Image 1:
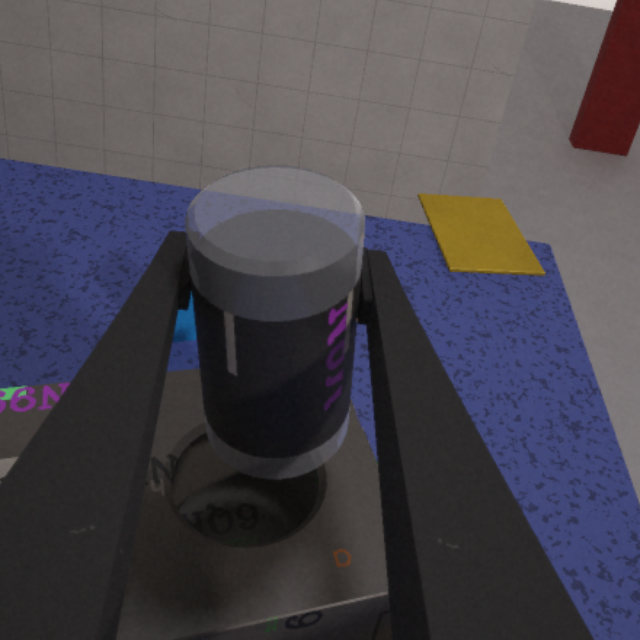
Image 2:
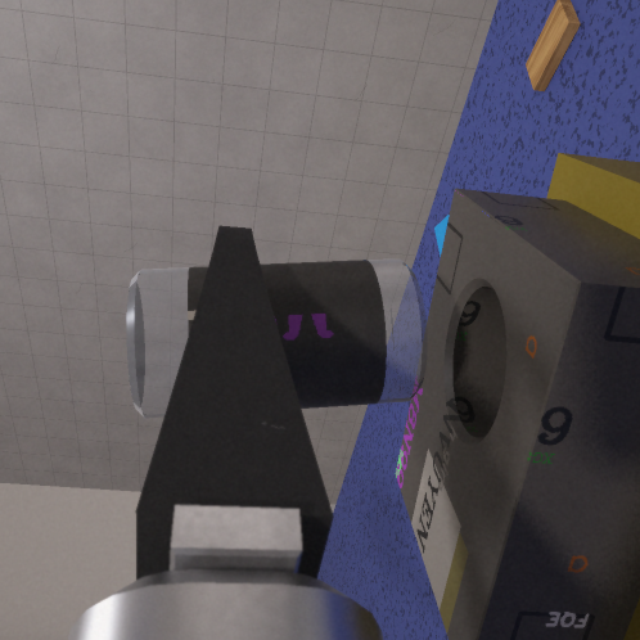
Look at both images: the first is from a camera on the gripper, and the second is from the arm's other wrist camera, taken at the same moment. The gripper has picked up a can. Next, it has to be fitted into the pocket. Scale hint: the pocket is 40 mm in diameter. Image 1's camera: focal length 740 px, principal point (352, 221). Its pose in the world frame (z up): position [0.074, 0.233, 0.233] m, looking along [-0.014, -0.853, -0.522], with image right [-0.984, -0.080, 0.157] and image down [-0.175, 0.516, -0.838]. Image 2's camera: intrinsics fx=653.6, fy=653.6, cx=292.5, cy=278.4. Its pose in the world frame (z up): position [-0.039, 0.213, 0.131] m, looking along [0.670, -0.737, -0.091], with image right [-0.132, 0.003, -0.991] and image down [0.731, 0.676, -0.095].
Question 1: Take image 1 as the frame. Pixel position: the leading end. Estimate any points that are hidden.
(277, 421)
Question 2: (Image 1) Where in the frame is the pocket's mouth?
(246, 474)
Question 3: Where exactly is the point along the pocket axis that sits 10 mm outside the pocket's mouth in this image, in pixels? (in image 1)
(250, 449)
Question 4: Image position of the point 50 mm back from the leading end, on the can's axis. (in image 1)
(276, 280)
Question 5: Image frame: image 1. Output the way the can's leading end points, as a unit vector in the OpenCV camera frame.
[-0.06, 0.79, 0.61]
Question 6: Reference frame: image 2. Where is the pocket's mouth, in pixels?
(471, 360)
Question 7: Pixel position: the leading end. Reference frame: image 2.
(407, 329)
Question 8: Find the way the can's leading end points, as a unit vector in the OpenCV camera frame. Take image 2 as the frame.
[0.99, -0.04, 0.10]
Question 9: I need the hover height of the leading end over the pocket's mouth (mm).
18.4 mm
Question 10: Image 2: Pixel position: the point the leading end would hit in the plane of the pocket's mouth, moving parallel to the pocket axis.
(475, 335)
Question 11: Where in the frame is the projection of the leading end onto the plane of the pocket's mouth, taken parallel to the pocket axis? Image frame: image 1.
(270, 467)
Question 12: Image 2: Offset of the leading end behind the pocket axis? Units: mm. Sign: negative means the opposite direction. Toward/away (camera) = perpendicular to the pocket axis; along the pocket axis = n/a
-1.9
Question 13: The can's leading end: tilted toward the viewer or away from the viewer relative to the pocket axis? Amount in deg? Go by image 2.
Away, 0.2°
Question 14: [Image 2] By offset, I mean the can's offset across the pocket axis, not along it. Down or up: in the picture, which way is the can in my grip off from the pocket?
up
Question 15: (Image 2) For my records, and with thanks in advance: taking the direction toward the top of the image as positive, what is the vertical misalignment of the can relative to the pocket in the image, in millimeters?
+6.7 mm
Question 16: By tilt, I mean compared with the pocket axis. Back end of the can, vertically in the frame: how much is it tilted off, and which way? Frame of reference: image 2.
8.0°, down
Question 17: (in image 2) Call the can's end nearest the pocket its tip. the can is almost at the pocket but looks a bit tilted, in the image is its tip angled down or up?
its tip is angled up.
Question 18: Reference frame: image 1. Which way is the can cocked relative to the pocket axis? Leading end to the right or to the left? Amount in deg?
Right, 5.7°
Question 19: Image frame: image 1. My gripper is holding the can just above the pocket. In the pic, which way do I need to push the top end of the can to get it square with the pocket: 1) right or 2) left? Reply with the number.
1
